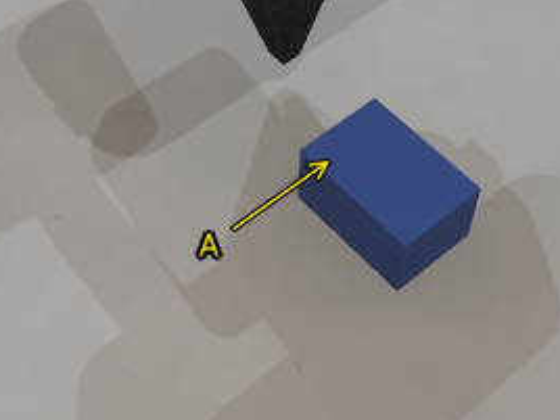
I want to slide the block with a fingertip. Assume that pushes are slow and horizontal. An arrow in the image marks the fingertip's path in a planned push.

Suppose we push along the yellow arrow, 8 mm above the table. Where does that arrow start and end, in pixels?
From (233, 228) to (326, 162)

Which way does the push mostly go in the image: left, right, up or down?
right

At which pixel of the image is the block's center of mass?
(385, 193)

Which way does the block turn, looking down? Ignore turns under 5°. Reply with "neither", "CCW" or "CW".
CW
